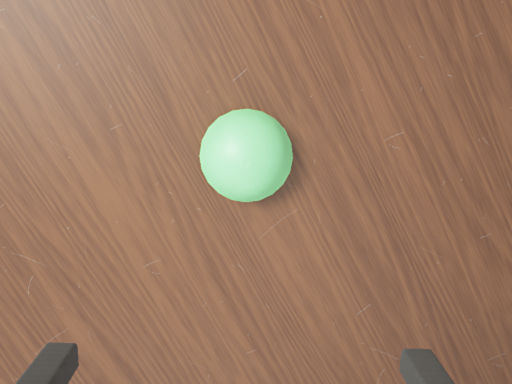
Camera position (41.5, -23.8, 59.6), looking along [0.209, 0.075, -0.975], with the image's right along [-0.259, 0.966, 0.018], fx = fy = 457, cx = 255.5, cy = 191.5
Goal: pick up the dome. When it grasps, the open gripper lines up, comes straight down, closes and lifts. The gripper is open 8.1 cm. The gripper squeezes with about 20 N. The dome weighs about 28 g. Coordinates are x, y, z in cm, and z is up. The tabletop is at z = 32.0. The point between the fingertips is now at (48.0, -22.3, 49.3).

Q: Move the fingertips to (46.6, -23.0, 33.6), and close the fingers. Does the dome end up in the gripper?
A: No.

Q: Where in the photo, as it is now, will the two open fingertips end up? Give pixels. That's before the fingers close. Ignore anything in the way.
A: (168, 177) and (308, 180)

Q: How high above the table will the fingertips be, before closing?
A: 1.6 cm

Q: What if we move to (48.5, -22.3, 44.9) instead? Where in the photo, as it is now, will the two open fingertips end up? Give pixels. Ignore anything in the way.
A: (122, 293) and (354, 298)

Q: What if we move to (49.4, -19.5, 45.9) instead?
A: (191, 351) and (431, 355)
